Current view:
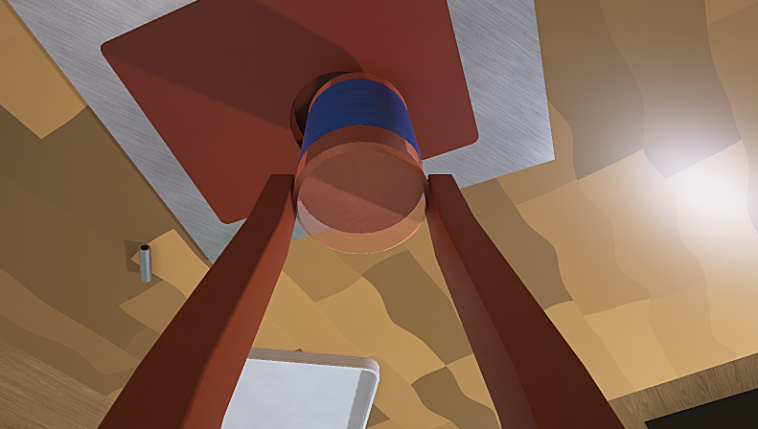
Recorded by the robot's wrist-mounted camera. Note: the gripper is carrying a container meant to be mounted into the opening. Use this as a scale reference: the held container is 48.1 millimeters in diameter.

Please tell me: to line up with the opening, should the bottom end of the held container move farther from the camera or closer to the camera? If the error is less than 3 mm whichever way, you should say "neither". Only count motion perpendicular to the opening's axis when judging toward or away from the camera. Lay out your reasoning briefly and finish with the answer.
Leading end at [358, 120], opening at [342, 124]
Gap along the axis ≈ 10.0 mm
Pushed straight in, it lands at [358, 112]
Its miss has a component of 12.4 px closer to the camera
Scale that way ≈ 1.85 px/mm
Offset = 12.4 / 1.85 = 6.7 mm
So: farther

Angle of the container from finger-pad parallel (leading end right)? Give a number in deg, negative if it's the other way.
-1

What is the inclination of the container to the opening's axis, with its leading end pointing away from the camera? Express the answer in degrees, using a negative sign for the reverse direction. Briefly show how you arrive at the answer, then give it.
If it were straight, the container would be seen about 23° from end-on
It's seen about 25° from end-on
Its tail end leans 25 - 23 = 2° farther from the camera, so its leading end points closer to the camera
So: -2

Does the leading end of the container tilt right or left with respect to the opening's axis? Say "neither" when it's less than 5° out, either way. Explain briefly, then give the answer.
Leading end at [358, 120]
50 mm back along its center line: [360, 174]
If it were straight, that would be at [358, 170]
The difference has a component of 2.4 px right
At about 2.6 px/mm, that's 2.4 / 2.6 = 0.9 mm
Its tail end leans asin(0.9 / 50) = 1° that way, so its leading end points left
So: neither

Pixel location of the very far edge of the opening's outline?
[341, 169]

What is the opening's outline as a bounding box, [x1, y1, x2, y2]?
[290, 71, 394, 169]

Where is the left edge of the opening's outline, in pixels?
[290, 121]

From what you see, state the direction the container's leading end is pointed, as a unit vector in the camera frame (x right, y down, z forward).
[-0.02, -0.58, 0.81]

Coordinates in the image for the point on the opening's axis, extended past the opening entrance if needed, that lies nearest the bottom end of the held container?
[342, 132]

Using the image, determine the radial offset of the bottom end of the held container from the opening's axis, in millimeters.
10.1
